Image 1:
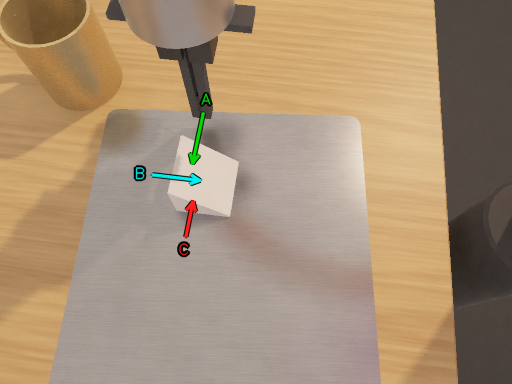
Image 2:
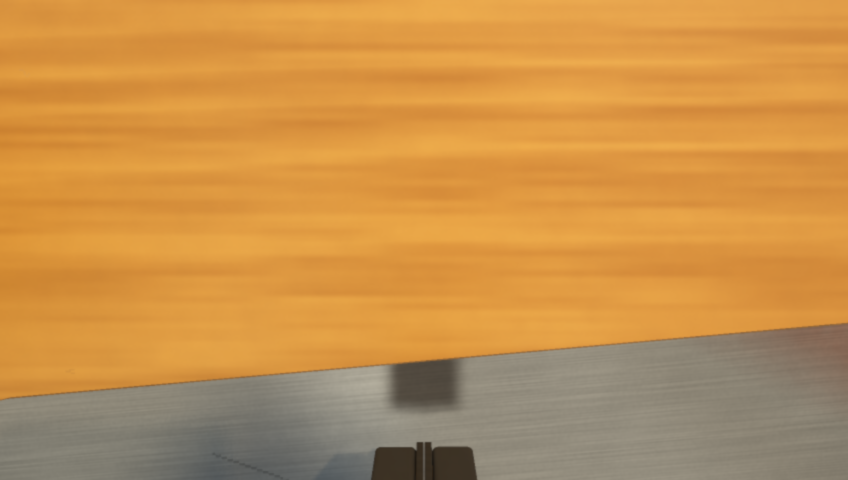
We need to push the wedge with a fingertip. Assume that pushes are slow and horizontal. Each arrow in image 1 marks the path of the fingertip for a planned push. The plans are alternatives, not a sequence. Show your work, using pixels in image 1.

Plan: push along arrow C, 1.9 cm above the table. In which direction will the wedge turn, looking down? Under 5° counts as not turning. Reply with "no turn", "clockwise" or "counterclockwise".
Center of mass: (199, 179)
Path: (185, 236) to (192, 202)
The line of the push goes through the center of mass.
That leaves almost no lever to turn it.
Answer: no turn

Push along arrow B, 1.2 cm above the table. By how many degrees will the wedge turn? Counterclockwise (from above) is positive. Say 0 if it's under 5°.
Center of mass: (199, 179)
Path: (153, 174) to (199, 180)
The line of the push goes through the center of mass.
That leaves almost no lever to turn it.
Answer: 0
